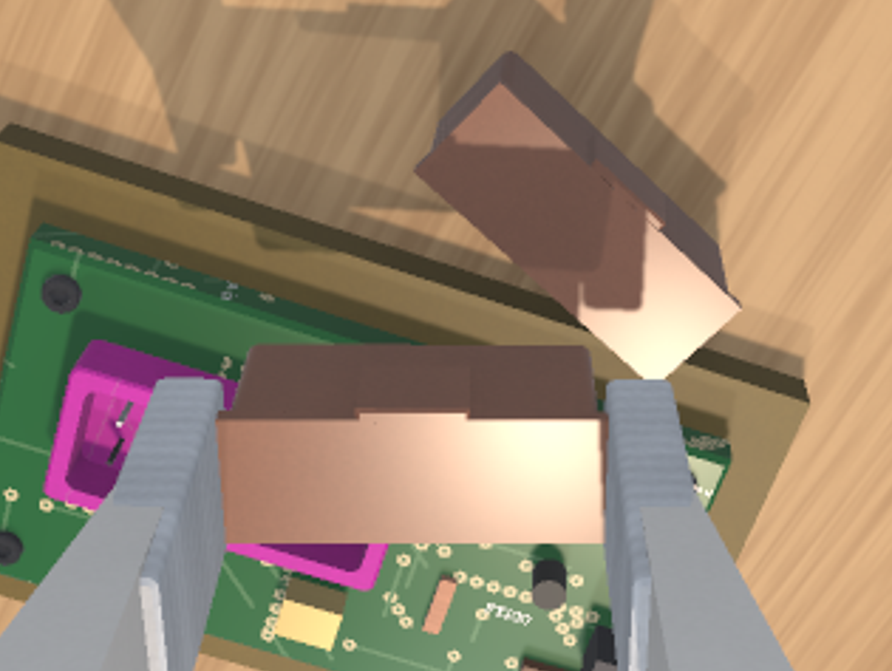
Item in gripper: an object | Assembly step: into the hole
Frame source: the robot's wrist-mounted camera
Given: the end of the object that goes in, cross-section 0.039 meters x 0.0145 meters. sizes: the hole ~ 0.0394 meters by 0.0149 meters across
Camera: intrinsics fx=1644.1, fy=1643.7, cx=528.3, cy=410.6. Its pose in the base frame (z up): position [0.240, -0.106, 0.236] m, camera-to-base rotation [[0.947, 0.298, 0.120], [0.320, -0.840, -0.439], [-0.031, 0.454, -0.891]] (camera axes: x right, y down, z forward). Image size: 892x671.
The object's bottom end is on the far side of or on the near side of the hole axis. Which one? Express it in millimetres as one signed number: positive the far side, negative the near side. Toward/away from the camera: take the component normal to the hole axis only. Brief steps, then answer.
Leading end at (420, 400), hole at (226, 484)
Gap along the axis ≈ 12.0 mm
Pushed straight in, it lands at (429, 356)
Its miss has a component of 180.9 px to the near side
Scale that way ≈ 7.03 px/mm
Offset = 180.9 / 7.03 = 25.7 mm
So: -25.7

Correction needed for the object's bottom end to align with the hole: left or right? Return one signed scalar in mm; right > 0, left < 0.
-19.5

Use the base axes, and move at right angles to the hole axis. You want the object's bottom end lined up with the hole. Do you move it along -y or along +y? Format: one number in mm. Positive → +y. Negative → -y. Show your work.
Move right ≈ -19.5 mm, along [1.00, 0.01, 0.00]
Move to the far side ≈ 25.7 mm, along [0.01, -1.00, 0.00]
y: -19.5 × 0.01 + 25.7 × -1.0 = -25.9 mm
So: -25.9

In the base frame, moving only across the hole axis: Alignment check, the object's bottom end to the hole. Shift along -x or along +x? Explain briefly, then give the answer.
Move right ≈ -19.5 mm, along [1.00, 0.01, 0.00]
Move to the far side ≈ 25.7 mm, along [0.01, -1.00, 0.00]
x: -19.5 × 1.0 + 25.7 × 0.01 = -19.2 mm
So: -x

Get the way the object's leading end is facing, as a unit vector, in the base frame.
[-0.05, -0.01, -1.00]

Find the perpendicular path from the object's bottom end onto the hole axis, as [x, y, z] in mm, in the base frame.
[-19.2, -25.9, 0.0]

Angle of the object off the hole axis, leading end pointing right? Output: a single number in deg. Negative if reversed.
-3

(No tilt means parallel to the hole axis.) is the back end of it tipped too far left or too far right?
right

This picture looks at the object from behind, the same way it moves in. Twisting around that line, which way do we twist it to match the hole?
Clockwise.

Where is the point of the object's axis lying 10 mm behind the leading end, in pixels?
(417, 441)

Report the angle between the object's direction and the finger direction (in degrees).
0

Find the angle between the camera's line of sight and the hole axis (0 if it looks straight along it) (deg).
32

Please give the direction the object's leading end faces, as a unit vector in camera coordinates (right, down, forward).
[-0.02, -0.46, 0.89]

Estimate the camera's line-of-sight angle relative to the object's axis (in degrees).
27
